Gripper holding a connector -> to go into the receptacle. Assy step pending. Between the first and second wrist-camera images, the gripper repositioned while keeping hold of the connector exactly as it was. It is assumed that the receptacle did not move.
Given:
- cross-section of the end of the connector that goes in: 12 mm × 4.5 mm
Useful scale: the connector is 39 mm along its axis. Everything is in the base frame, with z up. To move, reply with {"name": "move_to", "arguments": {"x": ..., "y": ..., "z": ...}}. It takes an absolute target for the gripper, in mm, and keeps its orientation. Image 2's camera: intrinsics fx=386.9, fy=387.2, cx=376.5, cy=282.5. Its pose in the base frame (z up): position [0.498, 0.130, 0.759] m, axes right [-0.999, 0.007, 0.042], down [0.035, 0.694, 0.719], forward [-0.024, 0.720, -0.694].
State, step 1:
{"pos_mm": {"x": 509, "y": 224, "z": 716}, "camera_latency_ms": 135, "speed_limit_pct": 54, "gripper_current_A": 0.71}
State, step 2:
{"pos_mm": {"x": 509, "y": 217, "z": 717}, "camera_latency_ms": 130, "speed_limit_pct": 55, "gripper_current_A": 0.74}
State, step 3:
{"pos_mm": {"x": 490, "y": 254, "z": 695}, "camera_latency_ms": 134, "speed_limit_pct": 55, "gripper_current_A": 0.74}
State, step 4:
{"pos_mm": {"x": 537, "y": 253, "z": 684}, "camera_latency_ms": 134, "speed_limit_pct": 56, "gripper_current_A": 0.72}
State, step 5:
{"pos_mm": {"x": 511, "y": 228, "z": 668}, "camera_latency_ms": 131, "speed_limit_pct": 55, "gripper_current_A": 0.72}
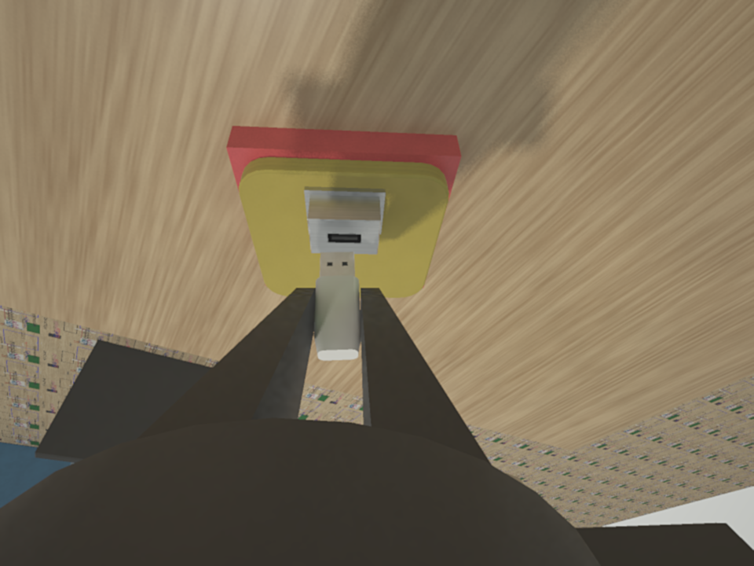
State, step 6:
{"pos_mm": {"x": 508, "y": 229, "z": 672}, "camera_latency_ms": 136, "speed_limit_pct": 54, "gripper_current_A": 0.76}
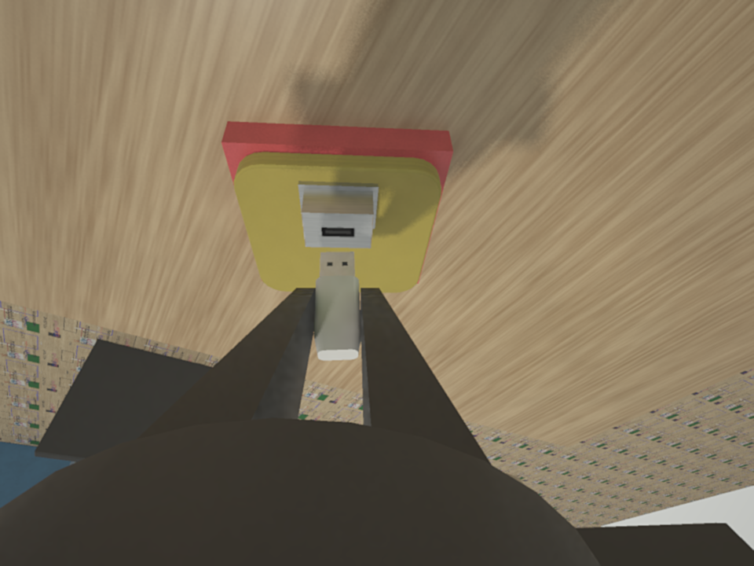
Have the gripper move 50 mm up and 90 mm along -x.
{"name": "move_to", "arguments": {"x": 418, "y": 229, "z": 722}}
